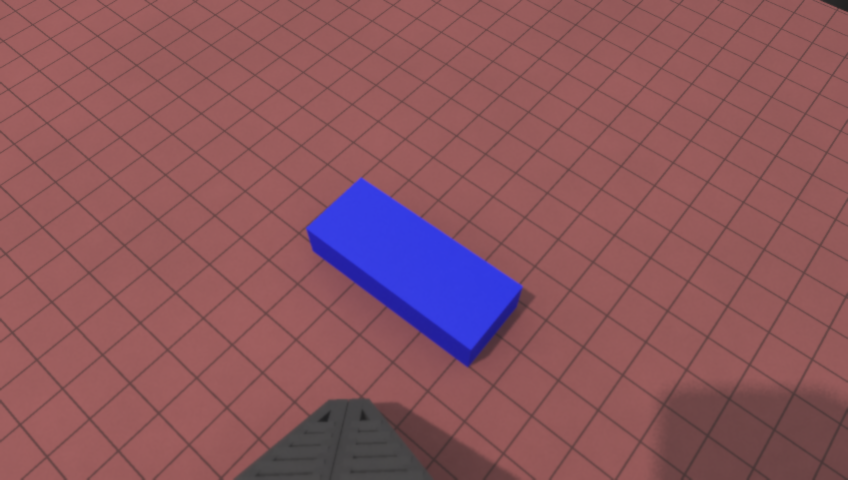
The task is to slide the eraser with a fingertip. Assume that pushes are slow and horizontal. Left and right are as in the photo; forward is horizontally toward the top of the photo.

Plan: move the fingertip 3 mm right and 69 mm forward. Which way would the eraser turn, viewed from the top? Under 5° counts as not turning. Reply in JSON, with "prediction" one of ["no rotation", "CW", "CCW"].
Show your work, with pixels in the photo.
The push goes from [350, 426] to [374, 198].
In the photo, it goes mostly up.
The center of mass is at [411, 267].
The push's line passes left of the center of mass.
Pushing up, left of the center of mass, turns it clockwise.
Answer: {"prediction": "CW"}

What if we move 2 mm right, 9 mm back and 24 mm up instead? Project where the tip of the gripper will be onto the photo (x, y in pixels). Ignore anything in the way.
[345, 440]
